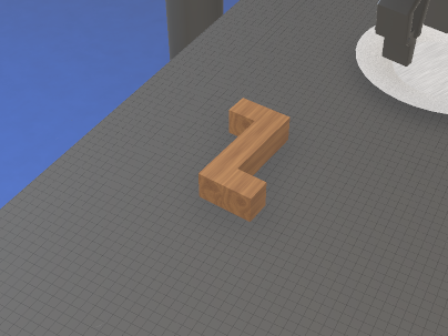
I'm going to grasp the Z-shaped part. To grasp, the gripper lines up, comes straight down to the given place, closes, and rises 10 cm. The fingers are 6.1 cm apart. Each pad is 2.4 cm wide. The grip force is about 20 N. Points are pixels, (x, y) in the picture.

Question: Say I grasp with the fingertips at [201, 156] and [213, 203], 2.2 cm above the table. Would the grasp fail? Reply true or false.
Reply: true
